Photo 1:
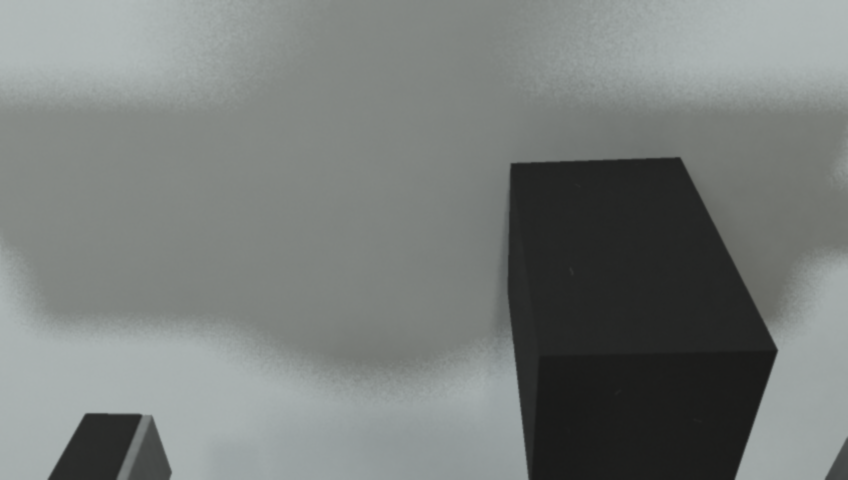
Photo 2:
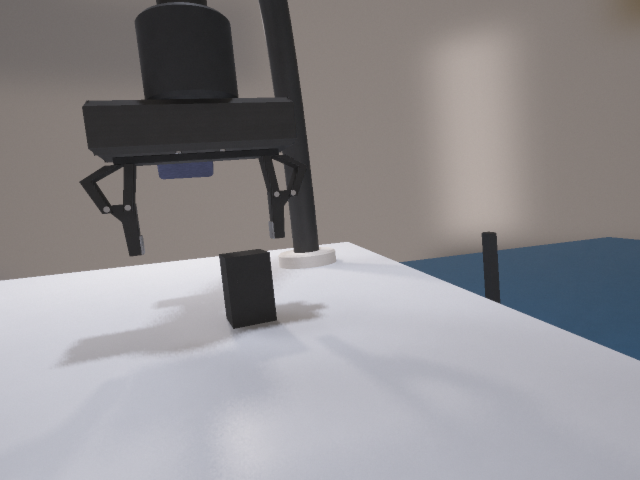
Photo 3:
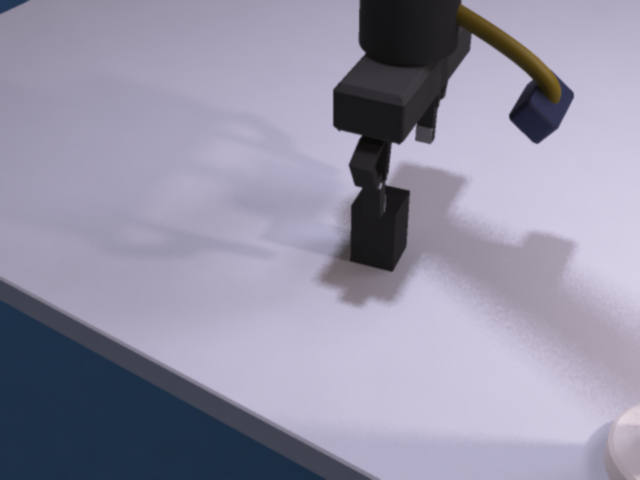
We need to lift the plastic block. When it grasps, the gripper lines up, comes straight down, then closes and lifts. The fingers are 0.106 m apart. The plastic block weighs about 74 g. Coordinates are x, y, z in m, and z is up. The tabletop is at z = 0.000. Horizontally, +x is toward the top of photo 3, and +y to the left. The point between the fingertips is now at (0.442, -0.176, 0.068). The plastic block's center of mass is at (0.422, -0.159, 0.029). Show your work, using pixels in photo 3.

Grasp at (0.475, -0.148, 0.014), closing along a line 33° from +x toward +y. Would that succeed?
Open fingertips: (330, 176) and (398, 234)
Their height above the table: 0.014 m
Way in: a finger hits the plastic block at (406, 189).
Answer: No.
